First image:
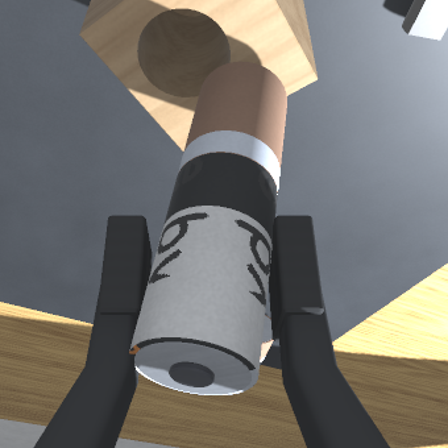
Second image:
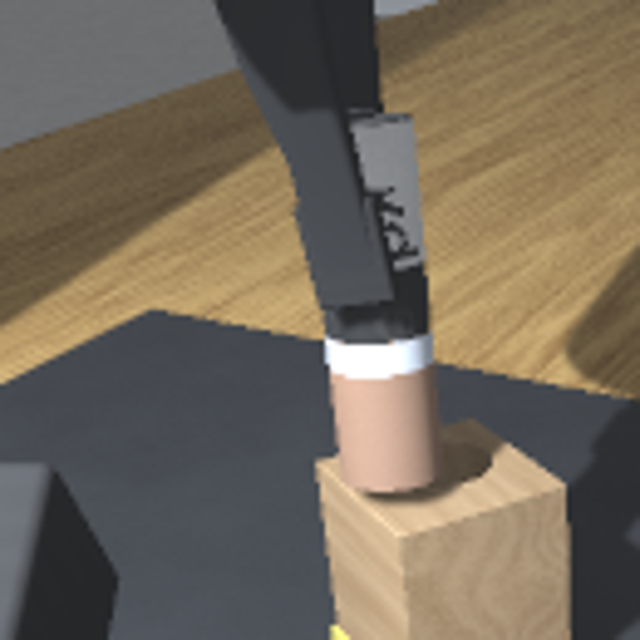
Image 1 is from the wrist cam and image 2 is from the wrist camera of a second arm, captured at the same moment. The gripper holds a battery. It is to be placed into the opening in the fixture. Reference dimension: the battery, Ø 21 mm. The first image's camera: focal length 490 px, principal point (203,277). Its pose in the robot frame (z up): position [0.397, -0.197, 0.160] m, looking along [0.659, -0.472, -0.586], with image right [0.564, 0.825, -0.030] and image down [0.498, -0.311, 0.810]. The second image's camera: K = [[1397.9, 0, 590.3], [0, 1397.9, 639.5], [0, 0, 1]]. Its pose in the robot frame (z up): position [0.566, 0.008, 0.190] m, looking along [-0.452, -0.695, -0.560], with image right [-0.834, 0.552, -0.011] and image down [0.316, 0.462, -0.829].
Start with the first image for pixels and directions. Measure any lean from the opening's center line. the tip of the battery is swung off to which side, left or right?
right

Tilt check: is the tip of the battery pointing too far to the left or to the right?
right

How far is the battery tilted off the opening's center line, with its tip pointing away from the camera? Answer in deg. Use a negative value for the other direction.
-2

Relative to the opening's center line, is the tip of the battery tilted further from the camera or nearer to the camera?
nearer

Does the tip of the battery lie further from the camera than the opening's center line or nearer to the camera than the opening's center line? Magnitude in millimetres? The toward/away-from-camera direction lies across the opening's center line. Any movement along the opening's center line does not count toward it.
further, 8.4 mm

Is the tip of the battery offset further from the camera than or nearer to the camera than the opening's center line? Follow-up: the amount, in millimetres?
further, 8.4 mm
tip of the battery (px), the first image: (243,101)
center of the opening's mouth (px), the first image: (184,56)
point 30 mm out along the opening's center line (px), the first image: (175,140)
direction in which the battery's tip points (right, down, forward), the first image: [0.16, -0.82, 0.56]
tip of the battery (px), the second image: (393,475)
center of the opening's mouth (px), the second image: (443,463)
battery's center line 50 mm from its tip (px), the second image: (367,228)
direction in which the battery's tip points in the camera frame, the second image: [0.04, 0.89, 0.45]
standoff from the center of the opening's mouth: 4.4 mm
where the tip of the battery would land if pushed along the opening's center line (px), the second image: (395,494)
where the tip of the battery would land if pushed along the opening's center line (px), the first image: (242,90)

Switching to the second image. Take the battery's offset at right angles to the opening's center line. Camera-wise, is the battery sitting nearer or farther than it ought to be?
nearer

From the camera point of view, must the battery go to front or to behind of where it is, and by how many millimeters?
To behind, 12.6 mm
